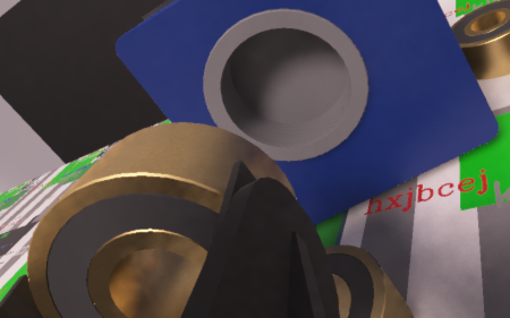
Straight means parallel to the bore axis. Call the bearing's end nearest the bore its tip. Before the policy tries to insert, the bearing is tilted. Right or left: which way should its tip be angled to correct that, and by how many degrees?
Left, 3 degrees
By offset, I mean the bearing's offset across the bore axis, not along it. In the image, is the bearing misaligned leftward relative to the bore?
Yes
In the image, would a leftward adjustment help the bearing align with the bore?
No
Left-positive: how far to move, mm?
-13.9 mm
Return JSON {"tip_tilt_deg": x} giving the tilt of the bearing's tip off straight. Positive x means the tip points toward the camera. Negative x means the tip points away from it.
{"tip_tilt_deg": -3}
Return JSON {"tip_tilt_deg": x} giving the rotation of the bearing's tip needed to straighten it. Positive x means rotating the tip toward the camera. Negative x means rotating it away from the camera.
{"tip_tilt_deg": 3}
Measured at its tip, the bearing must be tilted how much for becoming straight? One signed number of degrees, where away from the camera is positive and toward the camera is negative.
-3°
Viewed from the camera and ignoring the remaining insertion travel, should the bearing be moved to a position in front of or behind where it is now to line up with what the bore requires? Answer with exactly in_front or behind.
in_front
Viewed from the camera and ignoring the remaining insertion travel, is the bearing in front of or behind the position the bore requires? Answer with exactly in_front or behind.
behind
